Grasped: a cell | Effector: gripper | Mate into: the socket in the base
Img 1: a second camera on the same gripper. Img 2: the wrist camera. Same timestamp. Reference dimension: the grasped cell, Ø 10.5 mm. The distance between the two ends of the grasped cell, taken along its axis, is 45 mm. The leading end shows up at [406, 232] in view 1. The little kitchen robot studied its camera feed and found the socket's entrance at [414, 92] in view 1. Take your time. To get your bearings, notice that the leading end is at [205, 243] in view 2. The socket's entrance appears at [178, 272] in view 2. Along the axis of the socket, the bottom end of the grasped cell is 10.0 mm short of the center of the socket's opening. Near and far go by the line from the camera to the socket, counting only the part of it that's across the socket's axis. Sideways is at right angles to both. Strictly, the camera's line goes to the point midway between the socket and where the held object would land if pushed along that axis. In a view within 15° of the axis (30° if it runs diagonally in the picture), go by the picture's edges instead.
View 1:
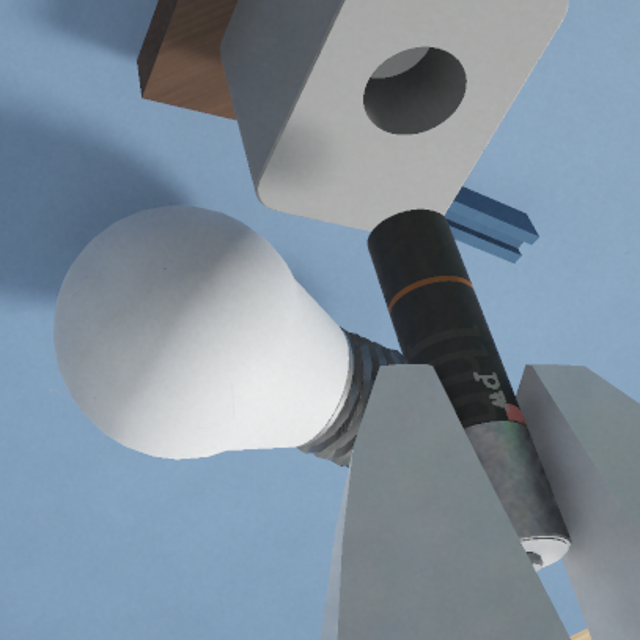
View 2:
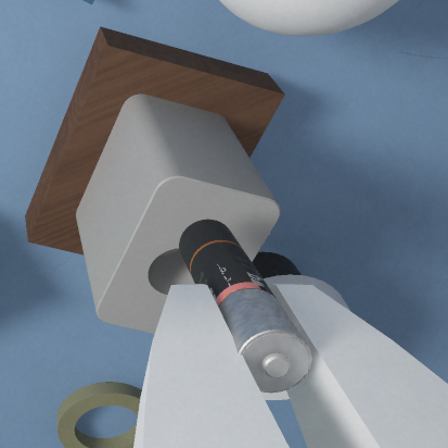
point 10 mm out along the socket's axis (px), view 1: [436, 134]
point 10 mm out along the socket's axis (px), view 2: [189, 302]
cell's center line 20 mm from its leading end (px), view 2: [231, 288]
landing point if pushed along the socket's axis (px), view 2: [193, 214]
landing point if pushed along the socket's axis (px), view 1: [387, 187]
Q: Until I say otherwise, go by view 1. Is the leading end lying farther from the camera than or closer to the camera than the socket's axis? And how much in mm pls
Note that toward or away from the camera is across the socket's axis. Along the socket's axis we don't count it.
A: 13 mm farther
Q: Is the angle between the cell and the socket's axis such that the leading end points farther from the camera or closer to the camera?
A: closer
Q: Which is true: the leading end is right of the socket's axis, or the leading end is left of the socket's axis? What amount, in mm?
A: 8 mm left
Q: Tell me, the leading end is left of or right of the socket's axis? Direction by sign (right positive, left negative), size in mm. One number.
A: -8
